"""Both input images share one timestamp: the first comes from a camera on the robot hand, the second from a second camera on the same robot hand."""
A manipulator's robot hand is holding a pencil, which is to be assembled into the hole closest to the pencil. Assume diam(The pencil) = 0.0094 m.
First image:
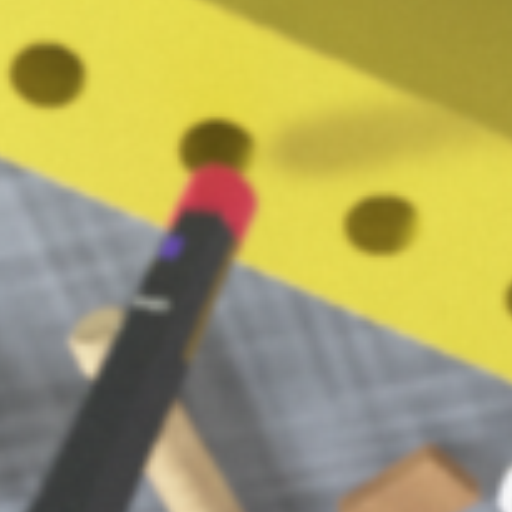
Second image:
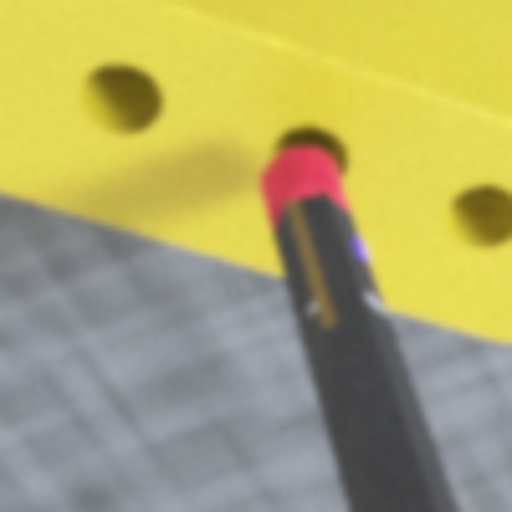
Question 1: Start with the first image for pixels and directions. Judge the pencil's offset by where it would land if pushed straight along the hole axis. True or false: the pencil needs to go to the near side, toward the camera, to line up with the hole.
True

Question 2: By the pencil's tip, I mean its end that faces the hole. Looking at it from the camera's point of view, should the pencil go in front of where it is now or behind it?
front

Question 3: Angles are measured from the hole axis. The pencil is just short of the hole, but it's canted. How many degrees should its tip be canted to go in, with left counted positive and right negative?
+13°

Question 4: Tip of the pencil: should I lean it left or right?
Left.

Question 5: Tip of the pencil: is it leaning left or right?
Right.
